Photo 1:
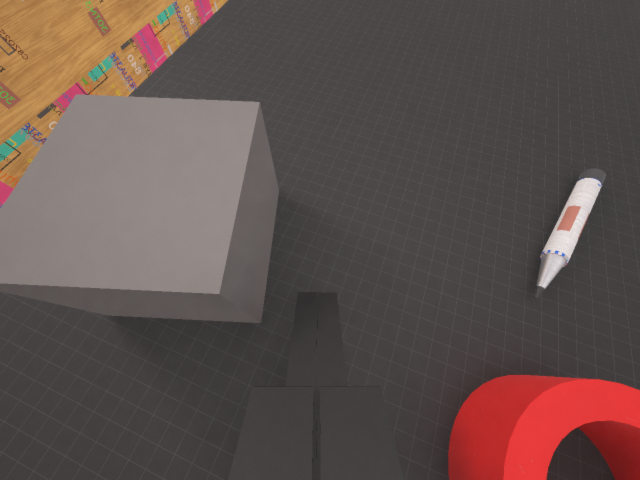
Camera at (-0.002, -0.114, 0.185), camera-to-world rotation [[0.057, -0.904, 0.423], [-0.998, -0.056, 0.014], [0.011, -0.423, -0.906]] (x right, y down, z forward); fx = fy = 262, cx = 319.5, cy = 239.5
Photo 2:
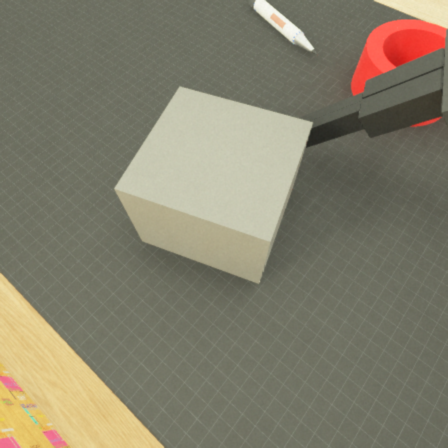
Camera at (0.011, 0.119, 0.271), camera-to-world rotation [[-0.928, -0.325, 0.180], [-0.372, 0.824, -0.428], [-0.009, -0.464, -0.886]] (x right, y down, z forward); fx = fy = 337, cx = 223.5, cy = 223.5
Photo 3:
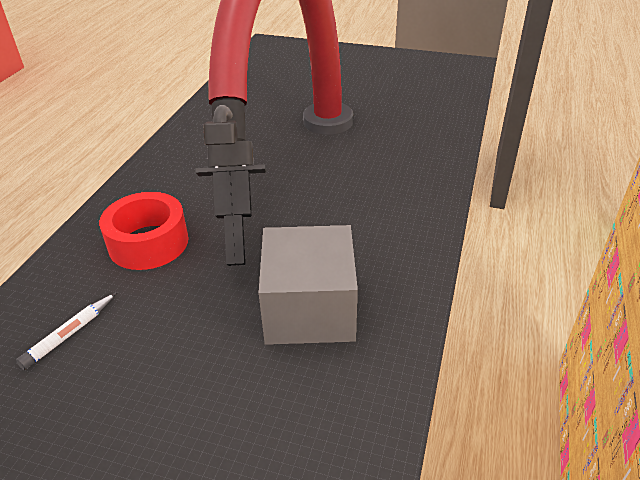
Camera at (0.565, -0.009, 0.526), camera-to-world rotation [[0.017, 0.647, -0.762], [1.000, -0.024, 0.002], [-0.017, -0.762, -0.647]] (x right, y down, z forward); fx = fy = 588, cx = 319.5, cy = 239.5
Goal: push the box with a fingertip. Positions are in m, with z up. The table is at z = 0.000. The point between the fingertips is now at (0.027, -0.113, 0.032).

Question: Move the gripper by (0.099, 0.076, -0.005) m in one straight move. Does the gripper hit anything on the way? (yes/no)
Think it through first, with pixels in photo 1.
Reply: Path of the gripper's tip: (317, 305) to (225, 168)
Height above the table: 0.032 m to 0.027 m
After 0.033 m, a finger hits the box at (224, 297).
Answer: yes
